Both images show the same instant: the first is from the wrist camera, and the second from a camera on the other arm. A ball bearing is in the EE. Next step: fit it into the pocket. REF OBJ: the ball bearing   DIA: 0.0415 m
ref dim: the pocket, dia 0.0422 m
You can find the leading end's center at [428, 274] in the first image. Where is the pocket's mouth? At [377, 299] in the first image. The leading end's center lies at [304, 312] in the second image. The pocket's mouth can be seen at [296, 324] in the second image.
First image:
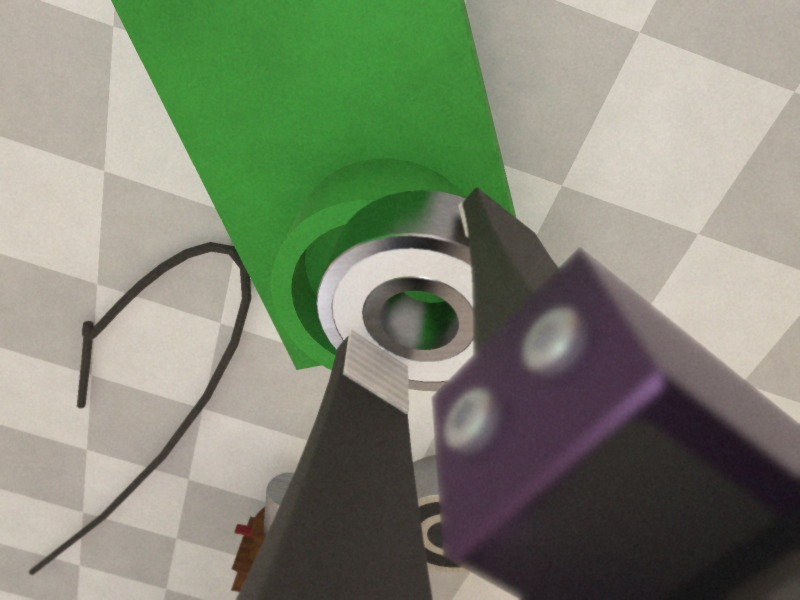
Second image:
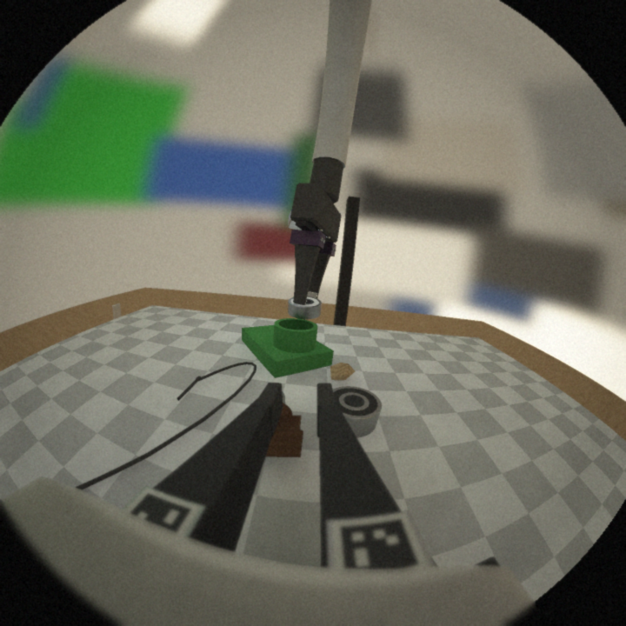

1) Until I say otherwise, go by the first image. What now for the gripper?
Swing the ball bearing's rear end 3° to the right and 9° toward the viewer, pivoting on its leading end. Move the ball bearing 10.6 mm to the left and 16.1 mm away from the viewer. Then slide it straight in.
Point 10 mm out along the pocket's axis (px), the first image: [371, 323]
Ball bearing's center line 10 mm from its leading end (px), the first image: [422, 305]
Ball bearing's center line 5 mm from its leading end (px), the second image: [304, 308]
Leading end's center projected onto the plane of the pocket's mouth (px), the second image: [303, 321]
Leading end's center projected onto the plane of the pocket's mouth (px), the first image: [431, 250]
